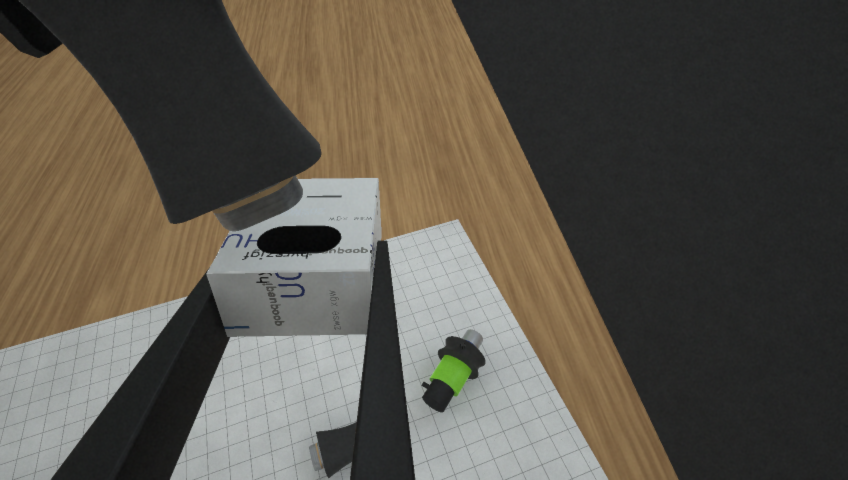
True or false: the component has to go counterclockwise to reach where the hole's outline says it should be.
False.
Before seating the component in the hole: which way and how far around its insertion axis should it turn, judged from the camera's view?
clockwise 13.2°
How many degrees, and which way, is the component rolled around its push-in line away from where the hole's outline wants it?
13.2° counterclockwise.
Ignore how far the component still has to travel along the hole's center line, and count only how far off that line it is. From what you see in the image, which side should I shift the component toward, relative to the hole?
The right
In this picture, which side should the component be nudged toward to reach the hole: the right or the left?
It should be nudged toward the right.
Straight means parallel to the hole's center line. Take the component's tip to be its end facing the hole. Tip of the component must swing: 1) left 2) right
1
